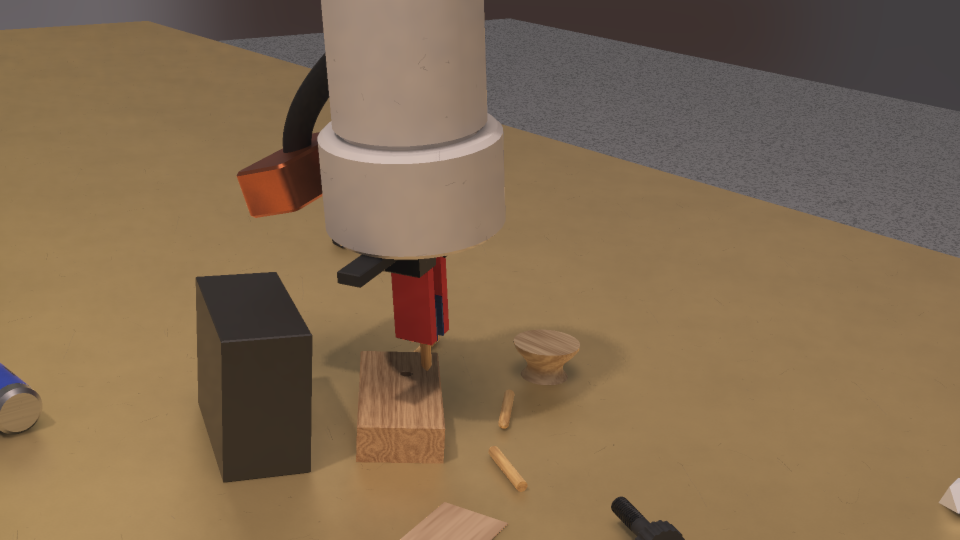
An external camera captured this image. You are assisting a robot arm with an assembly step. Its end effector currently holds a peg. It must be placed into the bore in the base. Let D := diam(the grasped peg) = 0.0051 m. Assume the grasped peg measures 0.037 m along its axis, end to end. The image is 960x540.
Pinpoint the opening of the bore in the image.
[406, 373]
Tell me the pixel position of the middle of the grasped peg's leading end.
[426, 370]
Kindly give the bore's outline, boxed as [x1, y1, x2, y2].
[400, 371, 412, 376]
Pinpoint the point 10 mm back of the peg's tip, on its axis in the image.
[425, 352]
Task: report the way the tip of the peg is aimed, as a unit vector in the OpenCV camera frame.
[0.03, 0.91, 0.42]
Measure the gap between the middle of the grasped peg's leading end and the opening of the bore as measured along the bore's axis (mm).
2.3
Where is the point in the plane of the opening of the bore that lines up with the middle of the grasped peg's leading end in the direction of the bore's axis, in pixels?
[426, 374]
